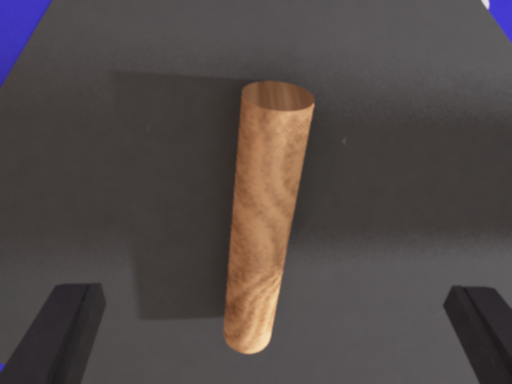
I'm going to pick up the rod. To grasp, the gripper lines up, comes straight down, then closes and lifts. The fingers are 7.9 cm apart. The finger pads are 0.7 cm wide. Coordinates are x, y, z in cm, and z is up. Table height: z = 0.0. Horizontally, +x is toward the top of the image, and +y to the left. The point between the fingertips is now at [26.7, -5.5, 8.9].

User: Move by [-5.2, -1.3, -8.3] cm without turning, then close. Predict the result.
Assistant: It's held firmly, and lifts cleanly.

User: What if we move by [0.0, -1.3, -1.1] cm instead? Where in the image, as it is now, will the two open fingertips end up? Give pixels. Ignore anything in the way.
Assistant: [170, 257] and [482, 260]

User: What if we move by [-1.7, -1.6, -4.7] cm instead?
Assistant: [198, 215] and [425, 219]

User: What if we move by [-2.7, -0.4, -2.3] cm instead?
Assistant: [155, 292] and [407, 293]

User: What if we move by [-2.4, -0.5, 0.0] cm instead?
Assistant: [142, 352] and [440, 352]

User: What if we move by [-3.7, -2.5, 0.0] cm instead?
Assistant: [224, 377] and [499, 376]

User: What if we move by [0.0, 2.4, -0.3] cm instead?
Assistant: [2, 285] and [341, 287]
